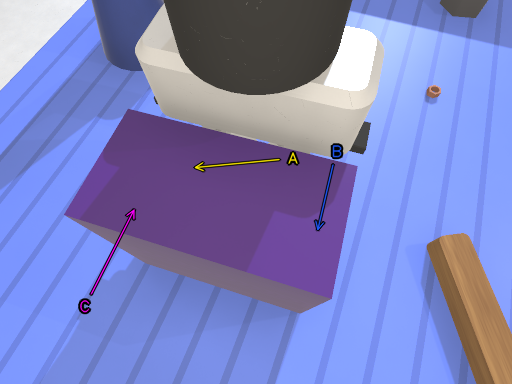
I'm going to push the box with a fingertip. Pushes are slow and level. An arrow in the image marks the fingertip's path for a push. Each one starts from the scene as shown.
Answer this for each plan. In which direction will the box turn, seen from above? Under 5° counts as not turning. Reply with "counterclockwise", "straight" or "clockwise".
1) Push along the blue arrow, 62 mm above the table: clockwise
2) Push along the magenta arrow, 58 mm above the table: clockwise
